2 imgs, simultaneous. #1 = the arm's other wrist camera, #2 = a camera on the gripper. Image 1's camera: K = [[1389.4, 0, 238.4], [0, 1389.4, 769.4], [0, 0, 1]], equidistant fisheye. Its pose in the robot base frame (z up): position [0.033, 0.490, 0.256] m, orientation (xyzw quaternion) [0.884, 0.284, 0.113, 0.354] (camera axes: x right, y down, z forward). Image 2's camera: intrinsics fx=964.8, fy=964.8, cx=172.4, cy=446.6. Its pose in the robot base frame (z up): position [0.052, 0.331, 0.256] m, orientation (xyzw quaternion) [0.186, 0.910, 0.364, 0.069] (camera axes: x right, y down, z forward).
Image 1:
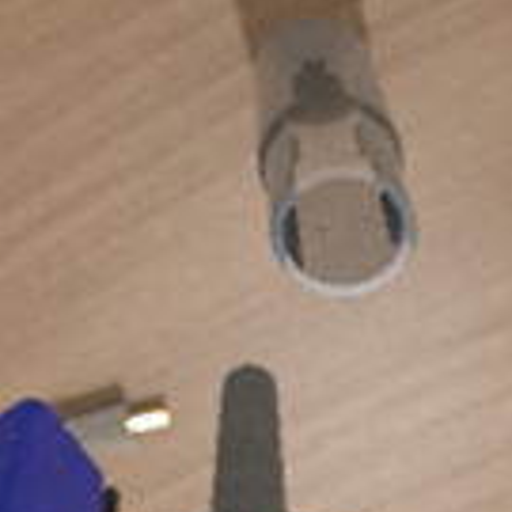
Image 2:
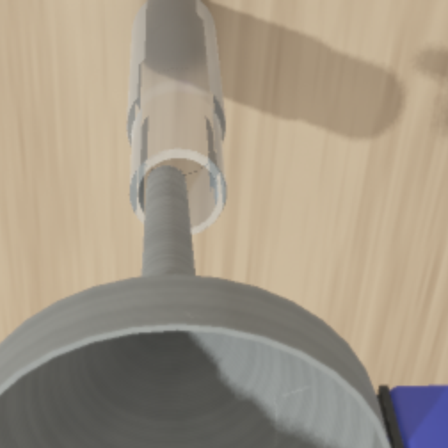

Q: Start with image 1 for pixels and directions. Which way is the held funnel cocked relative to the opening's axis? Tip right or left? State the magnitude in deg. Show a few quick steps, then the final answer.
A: Tip at (249, 388)
20 mm back along its center line: (249, 462)
If it were straight, that would be at (250, 462)
The difference has a component of 1.3 px left
At about 7.9 px/mm, that's 1.3 / 7.9 = 0.2 mm
Its back end leans asin(0.2 / 20) = 1° that way, so its tip points right
Final answer: 1 degree right
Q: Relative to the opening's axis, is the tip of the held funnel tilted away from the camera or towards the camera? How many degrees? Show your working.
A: If it were straight, the held funnel would be seen about 28° from end-on
It's seen about 28° from end-on
Its back end leans 28 - 28 = 0°
Final answer: 0 degrees
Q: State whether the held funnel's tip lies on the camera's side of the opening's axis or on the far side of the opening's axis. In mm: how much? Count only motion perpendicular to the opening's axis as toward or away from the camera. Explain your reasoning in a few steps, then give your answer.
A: Image 1: tip at (249, 388), opening at (343, 232)
Image 2: tip at (166, 183), opening at (178, 195)
Let g be the gap along the axis, d the offset away from image 1's camera, and s the offset to the right in image 1
s ≈ -15.6 mm
In image 1 it looks 19.3 mm out along the axis: 0.37 g + 0.92 d + 0.09 s = 19.3
In image 2 it looks -2.3 mm out along the axis: 0.48 g - 0.4 d + 0.78 s = -2.3
Solving: g = 29.4 mm, d = 10.7 mm
Final answer: 10.7 mm to the far side
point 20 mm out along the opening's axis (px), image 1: (352, 284)
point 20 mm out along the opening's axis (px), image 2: (179, 241)
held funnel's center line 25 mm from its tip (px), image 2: (168, 252)
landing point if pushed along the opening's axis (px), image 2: (165, 117)
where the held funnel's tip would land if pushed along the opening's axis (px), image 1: (248, 302)
